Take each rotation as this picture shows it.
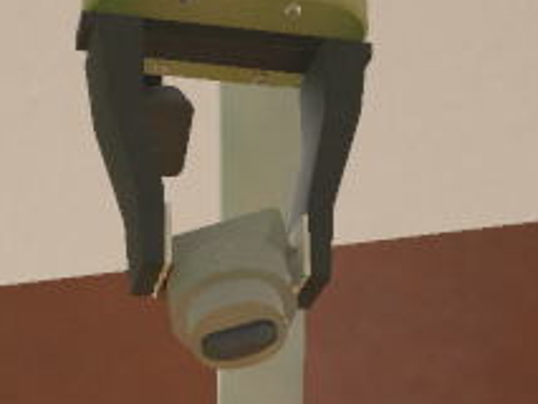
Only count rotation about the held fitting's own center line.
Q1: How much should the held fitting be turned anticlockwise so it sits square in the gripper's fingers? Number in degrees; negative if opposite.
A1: -27
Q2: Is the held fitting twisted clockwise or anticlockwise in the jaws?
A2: Anticlockwise
